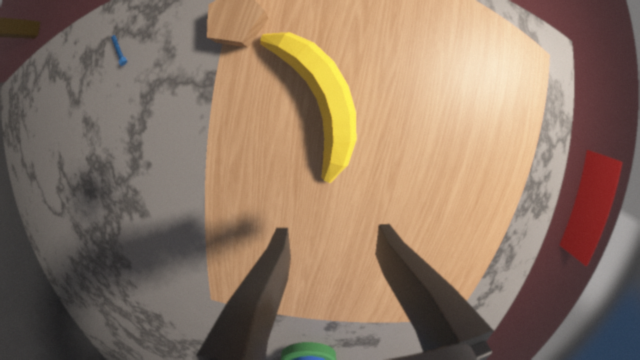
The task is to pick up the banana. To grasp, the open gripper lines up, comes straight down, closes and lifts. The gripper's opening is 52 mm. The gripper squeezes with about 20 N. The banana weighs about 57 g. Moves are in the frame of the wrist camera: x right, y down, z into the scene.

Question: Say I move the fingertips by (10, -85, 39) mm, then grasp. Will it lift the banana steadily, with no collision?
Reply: No.

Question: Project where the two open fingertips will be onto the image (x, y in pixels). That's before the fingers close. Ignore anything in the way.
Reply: (308, 116) and (376, 116)

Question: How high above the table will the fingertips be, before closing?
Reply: 27 mm
